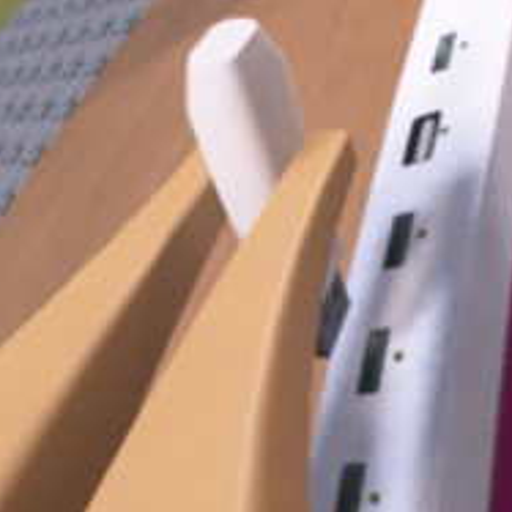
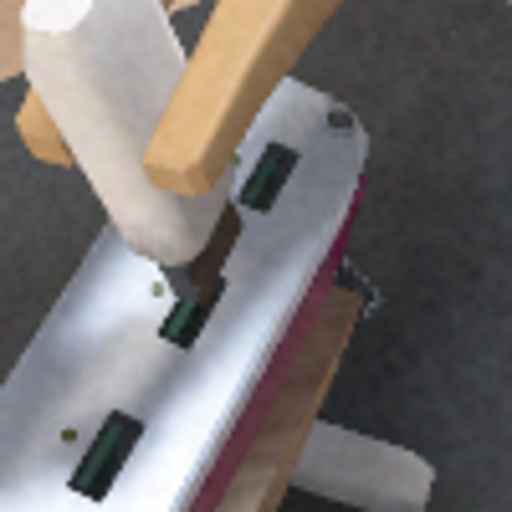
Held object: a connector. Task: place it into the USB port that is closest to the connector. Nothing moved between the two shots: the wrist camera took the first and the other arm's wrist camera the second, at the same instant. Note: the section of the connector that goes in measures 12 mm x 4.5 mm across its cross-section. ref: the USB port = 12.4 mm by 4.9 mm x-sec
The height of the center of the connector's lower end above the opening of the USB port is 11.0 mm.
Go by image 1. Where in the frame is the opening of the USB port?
(373, 360)
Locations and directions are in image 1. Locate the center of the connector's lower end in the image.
(328, 329)
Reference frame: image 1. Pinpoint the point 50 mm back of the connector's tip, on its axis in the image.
(227, 54)
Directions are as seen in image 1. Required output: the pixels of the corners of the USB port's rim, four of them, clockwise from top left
(368, 330), (391, 326), (379, 393), (355, 395)
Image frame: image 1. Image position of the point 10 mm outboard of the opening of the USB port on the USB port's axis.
(336, 330)
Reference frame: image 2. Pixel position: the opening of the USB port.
(193, 307)
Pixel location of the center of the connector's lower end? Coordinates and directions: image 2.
(209, 260)
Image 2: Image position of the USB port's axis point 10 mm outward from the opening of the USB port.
(202, 265)
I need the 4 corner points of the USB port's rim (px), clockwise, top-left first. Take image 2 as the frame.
(197, 264), (230, 280), (189, 351), (155, 335)
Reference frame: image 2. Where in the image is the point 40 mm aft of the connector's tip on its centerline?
(107, 62)
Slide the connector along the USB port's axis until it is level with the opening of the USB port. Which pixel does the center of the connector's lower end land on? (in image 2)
(199, 307)
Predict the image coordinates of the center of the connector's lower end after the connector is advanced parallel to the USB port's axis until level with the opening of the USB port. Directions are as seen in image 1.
(369, 363)
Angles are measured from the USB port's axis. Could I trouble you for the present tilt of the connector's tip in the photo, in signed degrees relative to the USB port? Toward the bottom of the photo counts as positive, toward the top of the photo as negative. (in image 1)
+20°
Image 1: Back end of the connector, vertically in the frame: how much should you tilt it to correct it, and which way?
20°, down
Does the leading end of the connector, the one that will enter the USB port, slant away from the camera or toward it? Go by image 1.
away
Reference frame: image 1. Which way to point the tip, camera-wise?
Toward the camera.
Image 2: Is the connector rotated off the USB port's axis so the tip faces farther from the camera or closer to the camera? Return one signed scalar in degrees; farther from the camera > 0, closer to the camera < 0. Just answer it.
6
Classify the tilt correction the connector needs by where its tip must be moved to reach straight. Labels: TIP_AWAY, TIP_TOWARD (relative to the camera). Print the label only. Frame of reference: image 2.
TIP_TOWARD
